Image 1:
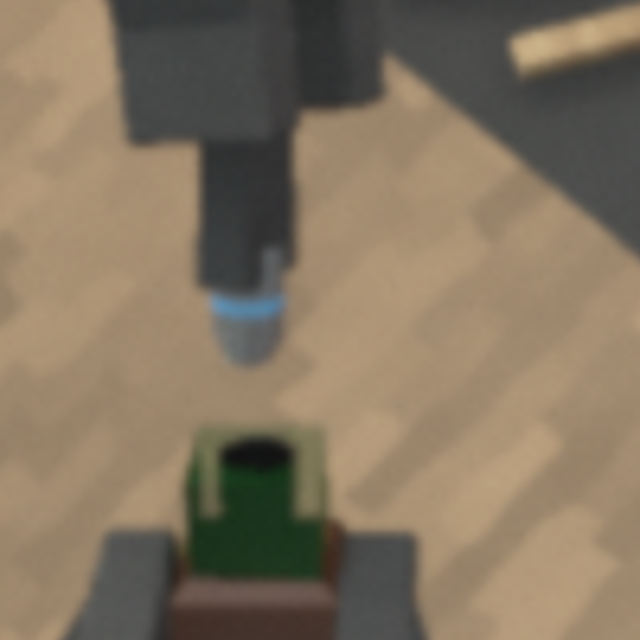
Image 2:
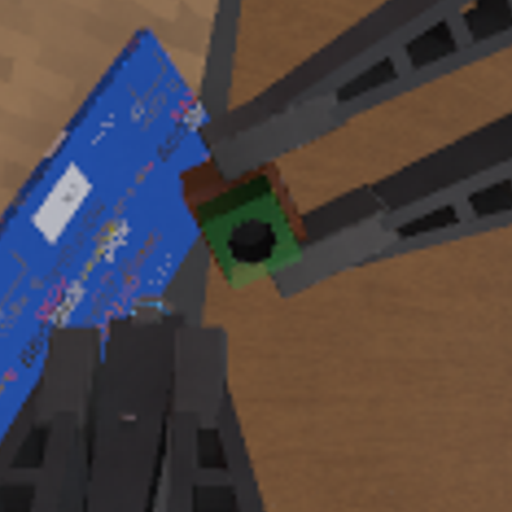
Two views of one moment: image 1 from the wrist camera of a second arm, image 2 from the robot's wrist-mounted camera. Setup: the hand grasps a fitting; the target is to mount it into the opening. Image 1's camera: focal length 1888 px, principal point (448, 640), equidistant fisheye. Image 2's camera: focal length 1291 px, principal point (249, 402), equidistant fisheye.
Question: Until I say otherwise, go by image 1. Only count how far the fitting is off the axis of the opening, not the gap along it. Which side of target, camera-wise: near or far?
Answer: Far.
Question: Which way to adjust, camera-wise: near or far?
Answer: Near.
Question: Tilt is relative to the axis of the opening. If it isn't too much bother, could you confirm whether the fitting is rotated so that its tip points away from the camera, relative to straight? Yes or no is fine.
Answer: No
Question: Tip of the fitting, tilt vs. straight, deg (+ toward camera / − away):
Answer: 5°
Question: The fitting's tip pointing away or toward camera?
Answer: toward
